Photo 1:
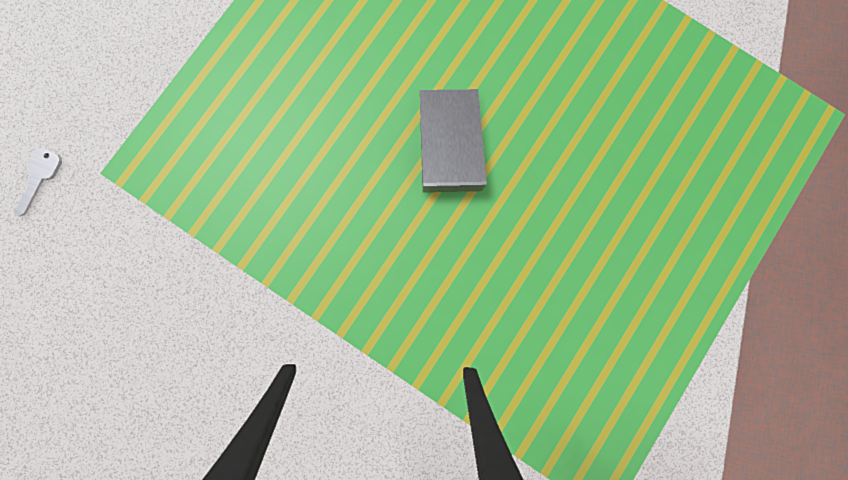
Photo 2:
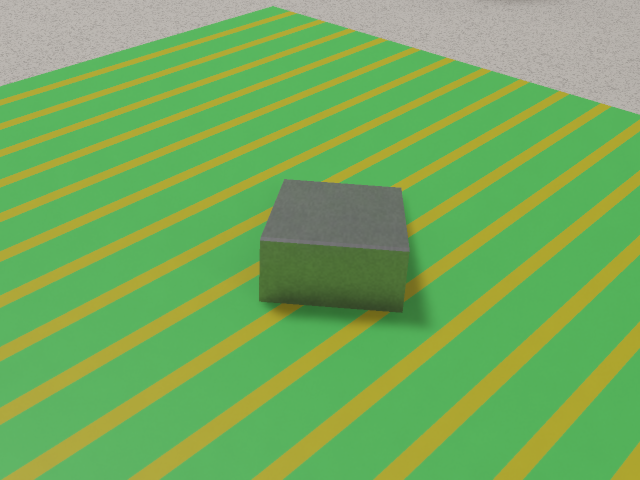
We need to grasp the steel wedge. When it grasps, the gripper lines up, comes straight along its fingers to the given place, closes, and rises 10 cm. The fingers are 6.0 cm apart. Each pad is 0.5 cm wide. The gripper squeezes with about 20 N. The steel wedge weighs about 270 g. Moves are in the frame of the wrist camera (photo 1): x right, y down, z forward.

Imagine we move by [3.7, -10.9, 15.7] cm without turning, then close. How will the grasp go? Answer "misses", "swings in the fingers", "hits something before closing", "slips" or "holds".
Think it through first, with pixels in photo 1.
Open fingertips: [411, 147] and [498, 150]
Their height above the table: 0.5 cm
Way in: clear.
The fingers overlap it by 1.3 cm from their tips.
Width at the pads: 4.0 cm
Once gripped, the pads press on it head-on.
Weight: about 270 g
Center of mass: [451, 150]
The pads can hold that.
Answer: holds

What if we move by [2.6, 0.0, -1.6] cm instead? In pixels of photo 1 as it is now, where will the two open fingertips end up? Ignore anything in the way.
[363, 381] and [545, 384]

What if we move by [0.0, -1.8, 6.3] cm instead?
[330, 298] and [452, 300]

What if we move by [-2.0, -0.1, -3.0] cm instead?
[203, 390] and [404, 394]
